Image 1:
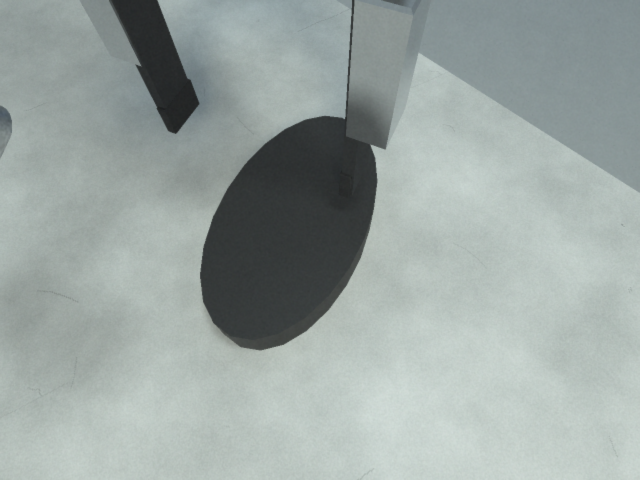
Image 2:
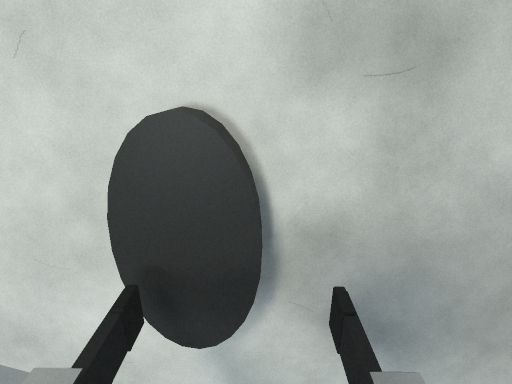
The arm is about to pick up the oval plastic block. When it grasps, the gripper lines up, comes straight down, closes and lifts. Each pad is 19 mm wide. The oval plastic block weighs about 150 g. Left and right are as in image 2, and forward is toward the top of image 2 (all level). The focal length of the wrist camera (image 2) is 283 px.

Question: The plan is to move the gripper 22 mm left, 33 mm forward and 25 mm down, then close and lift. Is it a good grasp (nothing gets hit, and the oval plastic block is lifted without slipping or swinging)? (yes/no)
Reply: yes

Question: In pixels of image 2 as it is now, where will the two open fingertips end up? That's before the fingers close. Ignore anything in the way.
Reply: (108, 216) and (280, 217)

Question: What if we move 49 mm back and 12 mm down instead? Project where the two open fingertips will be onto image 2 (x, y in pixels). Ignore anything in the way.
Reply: (162, 357) and (317, 359)

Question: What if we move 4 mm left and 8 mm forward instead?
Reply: (130, 289) and (323, 291)

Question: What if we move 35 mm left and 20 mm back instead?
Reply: (75, 336) and (254, 338)
